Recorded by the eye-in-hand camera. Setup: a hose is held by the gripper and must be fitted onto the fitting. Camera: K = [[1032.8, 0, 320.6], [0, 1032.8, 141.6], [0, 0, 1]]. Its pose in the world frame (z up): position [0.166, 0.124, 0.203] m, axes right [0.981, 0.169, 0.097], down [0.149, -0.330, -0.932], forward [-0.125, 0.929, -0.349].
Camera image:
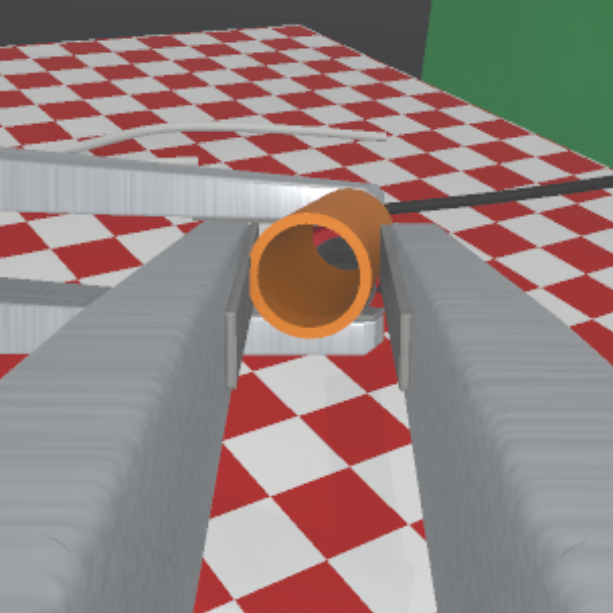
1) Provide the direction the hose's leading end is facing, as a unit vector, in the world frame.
[-0.01, 0.95, -0.32]
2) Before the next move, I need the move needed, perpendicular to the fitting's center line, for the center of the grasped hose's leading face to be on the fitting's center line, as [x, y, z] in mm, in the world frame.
[0.4, -3.4, -9.9]
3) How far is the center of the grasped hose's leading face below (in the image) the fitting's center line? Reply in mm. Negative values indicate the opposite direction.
-10.4
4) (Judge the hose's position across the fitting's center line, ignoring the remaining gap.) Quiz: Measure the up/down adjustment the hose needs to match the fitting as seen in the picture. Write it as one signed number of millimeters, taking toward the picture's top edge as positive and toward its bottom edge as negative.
-10.4 mm
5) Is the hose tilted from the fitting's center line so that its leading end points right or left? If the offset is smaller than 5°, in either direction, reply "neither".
right
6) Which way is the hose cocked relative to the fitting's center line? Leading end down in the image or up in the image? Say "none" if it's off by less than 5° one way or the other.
none
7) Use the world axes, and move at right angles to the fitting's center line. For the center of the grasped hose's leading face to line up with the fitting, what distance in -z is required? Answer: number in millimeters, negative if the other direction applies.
9.9
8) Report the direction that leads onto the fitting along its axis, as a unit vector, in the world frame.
[-0.13, 0.94, -0.33]
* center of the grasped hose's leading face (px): (349, 233)
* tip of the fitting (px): (342, 290)
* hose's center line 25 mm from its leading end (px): (333, 249)
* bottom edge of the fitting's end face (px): (342, 318)
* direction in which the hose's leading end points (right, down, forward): [0.12, -0.01, 0.99]
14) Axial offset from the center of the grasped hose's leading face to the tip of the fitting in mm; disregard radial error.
Hard to tell from nearly end-on: roughly 0 to 6 mm. A side view would help.
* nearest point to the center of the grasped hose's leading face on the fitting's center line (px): (342, 291)
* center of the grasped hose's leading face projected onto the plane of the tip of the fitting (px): (348, 232)
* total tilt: 7°
